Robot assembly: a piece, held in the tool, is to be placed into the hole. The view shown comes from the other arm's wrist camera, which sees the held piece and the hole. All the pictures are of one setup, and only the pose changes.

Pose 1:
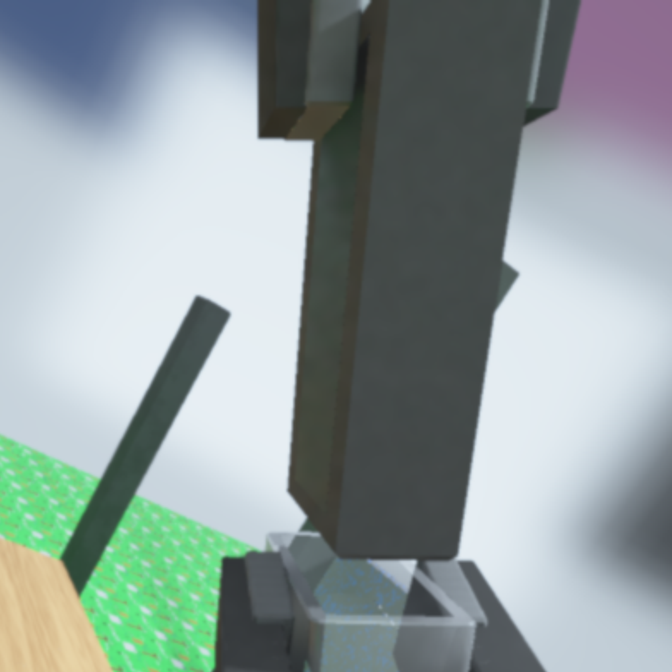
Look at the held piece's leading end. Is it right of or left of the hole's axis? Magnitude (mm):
0.0 mm
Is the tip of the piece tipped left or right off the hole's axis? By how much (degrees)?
0 degrees
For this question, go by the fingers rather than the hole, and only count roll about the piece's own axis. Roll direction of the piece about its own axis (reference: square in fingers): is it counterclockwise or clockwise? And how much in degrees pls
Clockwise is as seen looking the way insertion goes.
0 degrees
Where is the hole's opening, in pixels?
[353, 569]
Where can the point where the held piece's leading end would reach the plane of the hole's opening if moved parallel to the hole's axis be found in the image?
[353, 569]

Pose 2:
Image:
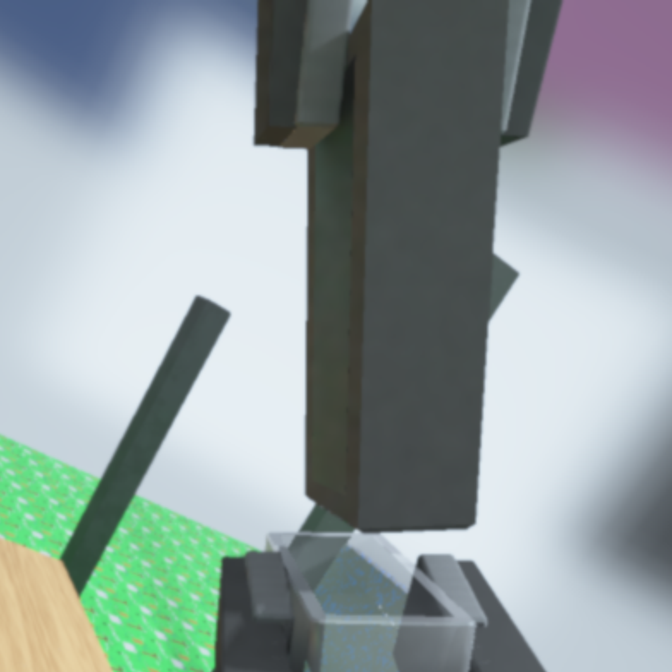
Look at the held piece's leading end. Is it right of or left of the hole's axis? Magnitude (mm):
2.9 mm right
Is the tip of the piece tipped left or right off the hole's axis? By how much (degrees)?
4 degrees right
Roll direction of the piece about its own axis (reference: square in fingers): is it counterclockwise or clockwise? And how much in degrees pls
0 degrees
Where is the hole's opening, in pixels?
[353, 569]
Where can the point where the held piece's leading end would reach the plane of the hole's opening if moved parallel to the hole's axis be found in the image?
[371, 559]

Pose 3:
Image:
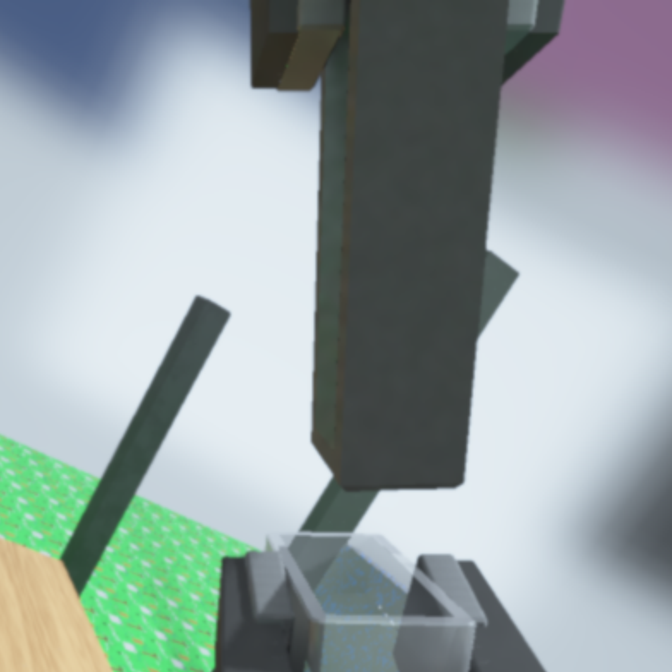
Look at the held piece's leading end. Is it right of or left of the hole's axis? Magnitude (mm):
1.7 mm right
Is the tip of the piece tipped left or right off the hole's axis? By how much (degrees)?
3 degrees right
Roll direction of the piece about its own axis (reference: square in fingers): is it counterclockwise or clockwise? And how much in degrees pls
5 degrees clockwise
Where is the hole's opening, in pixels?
[353, 569]
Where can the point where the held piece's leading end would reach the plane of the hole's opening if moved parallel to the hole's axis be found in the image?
[363, 561]

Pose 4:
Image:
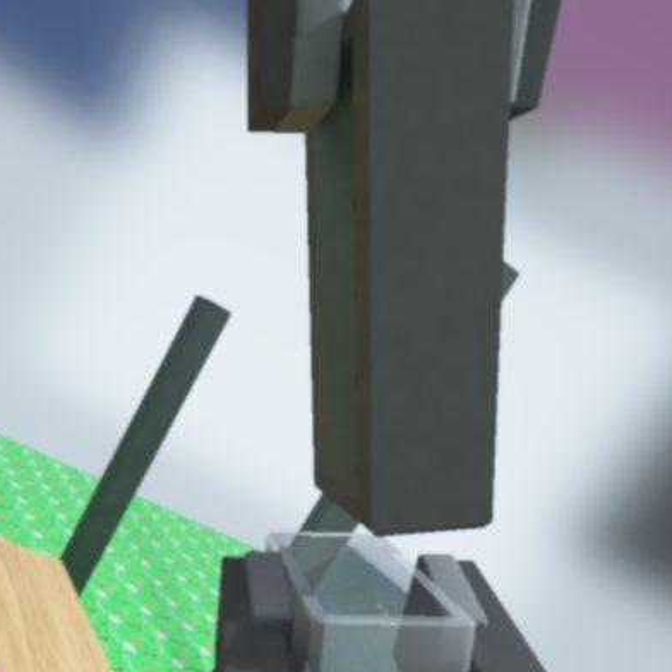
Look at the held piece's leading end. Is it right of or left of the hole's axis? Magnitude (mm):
4.8 mm right
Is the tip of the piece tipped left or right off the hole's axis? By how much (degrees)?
6 degrees right
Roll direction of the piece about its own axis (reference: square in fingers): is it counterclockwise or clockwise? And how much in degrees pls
0 degrees
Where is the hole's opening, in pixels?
[353, 569]
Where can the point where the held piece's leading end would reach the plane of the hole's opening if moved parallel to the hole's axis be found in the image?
[382, 563]

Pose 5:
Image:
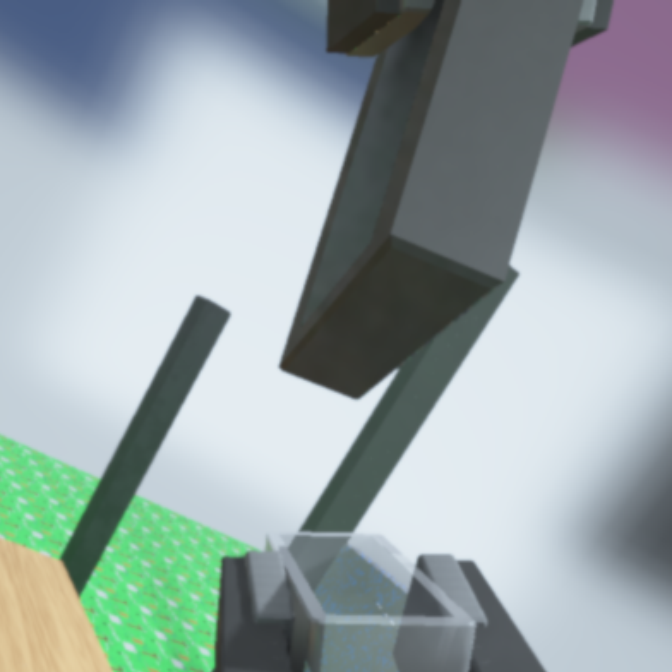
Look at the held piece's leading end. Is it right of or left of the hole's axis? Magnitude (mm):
1.1 mm left
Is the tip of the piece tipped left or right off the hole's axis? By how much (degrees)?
10 degrees left
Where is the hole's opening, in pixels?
[353, 569]
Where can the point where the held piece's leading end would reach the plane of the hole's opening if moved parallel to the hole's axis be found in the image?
[347, 559]

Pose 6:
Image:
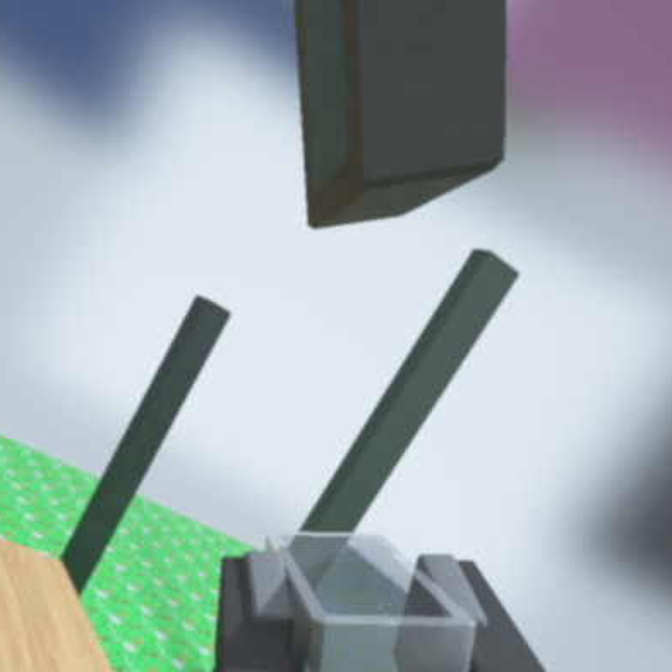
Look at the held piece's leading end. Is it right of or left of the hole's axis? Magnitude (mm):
0.6 mm left
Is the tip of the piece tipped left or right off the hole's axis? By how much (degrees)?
8 degrees right
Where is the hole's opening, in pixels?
[353, 569]
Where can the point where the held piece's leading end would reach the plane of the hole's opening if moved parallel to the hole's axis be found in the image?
[350, 563]
